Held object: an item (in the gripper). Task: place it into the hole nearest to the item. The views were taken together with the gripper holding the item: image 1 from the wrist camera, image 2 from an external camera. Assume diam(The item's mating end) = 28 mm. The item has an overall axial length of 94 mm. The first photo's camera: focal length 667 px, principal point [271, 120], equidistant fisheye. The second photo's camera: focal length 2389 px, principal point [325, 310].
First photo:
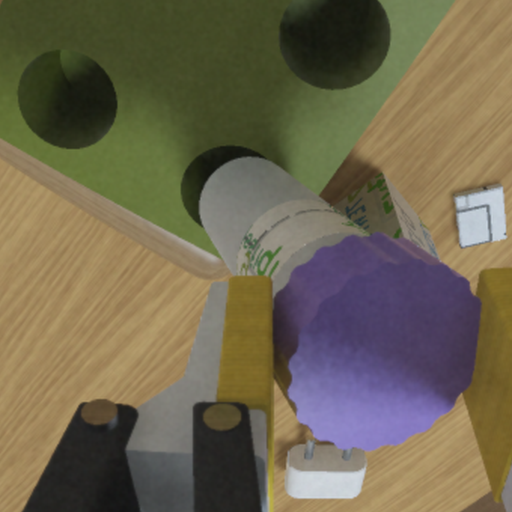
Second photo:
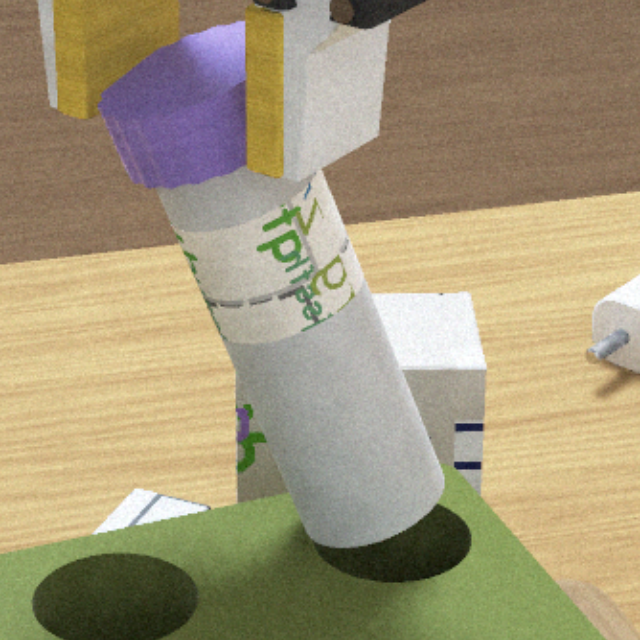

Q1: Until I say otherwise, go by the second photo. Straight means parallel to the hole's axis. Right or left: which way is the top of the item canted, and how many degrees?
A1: Left, 21 degrees
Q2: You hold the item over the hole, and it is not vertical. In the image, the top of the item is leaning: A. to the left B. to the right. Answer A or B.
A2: A
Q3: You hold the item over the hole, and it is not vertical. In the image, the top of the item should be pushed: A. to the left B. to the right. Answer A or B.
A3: B
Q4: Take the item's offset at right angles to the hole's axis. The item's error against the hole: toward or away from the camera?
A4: Away
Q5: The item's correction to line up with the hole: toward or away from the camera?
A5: Toward
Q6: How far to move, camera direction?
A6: 3.7 mm toward the camera.
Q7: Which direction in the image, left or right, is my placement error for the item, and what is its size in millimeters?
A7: Left, 3.1 mm
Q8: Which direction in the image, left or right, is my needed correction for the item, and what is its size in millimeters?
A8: Right, 3.1 mm
